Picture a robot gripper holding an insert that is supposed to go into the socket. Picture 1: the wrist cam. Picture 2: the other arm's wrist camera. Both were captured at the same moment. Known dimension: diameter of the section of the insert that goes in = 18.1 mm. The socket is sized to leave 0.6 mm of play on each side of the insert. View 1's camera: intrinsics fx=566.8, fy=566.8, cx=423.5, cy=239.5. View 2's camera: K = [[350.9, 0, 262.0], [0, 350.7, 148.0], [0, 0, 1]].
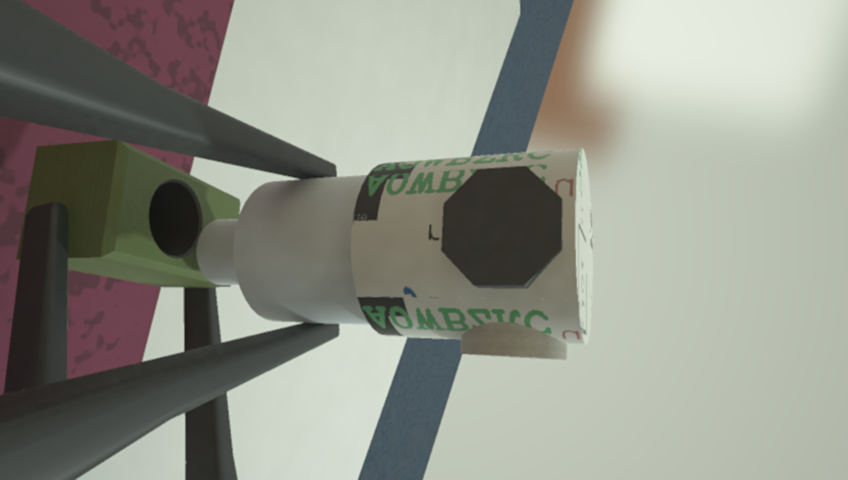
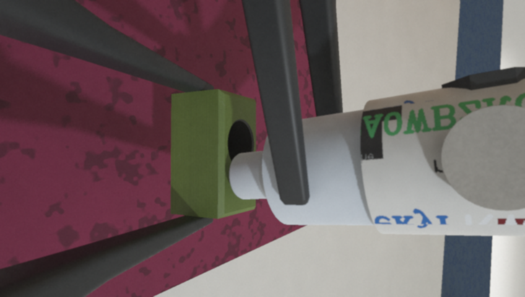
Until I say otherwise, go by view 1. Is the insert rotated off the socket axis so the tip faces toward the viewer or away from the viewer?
Away
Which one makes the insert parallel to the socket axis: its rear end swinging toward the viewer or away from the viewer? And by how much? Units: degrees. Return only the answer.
6 degrees away
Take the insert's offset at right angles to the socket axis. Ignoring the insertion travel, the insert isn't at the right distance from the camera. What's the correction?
Bring it closer to the camera.
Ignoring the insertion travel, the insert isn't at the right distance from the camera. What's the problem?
It's too far from the camera.
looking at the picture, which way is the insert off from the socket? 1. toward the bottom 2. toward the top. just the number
1
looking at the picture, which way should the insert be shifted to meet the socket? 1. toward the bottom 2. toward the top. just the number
2
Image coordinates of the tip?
(218, 252)
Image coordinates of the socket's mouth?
(177, 218)
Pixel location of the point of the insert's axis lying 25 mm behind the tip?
(296, 250)
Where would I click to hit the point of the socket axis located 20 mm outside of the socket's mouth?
(245, 216)
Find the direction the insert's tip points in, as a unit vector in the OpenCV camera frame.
[-0.94, 0.02, 0.35]
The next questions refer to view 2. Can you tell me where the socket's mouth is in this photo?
(241, 144)
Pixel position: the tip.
(242, 176)
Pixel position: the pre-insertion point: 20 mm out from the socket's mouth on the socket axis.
(285, 143)
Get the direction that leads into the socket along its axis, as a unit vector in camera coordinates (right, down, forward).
[-0.88, 0.01, 0.48]
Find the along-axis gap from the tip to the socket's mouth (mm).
4
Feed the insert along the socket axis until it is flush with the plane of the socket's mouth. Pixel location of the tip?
(232, 175)
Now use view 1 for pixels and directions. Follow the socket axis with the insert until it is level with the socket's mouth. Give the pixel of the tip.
(205, 252)
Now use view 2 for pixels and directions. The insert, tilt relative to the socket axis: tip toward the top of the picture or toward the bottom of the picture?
Down
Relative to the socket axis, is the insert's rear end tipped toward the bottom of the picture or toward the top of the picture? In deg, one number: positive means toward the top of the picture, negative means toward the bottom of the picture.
+5
